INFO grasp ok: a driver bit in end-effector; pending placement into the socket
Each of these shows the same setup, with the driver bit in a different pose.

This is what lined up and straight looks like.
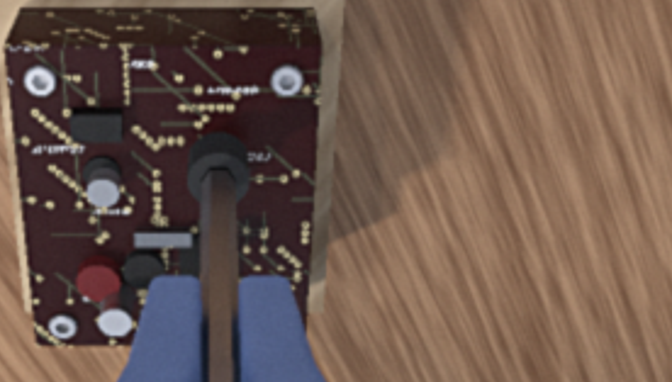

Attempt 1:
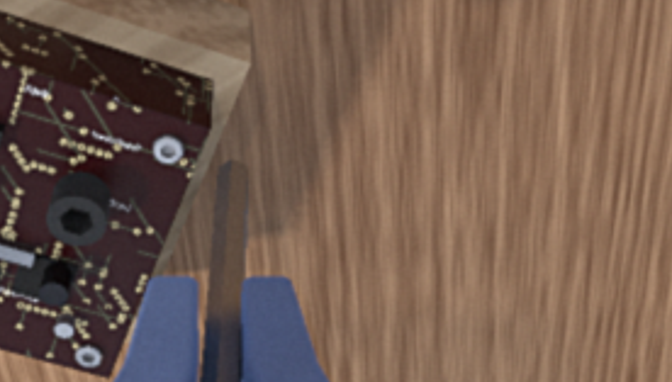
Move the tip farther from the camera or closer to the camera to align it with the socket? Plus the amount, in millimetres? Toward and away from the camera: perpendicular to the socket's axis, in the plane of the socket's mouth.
farther, 13.3 mm

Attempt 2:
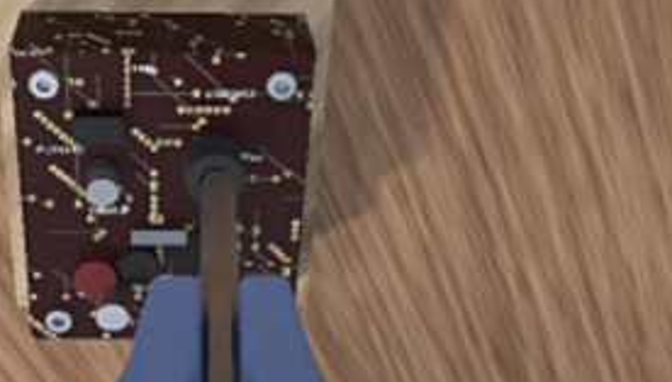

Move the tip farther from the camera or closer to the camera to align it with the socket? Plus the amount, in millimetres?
farther, 3.5 mm

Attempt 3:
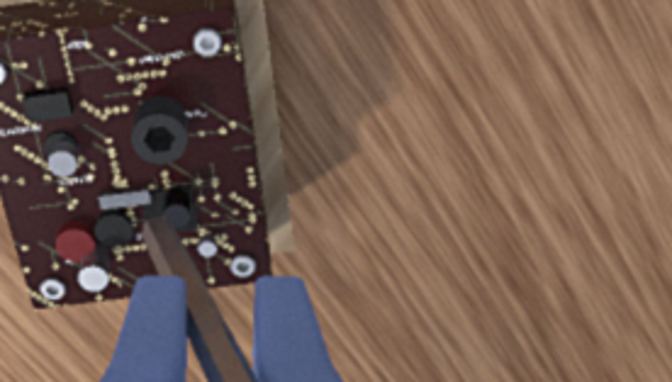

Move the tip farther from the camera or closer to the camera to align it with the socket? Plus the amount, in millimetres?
closer, 4.0 mm

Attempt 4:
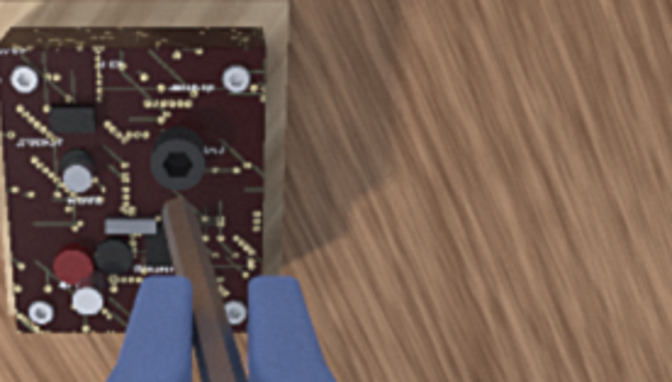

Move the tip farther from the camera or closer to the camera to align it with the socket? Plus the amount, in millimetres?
farther, 1.2 mm
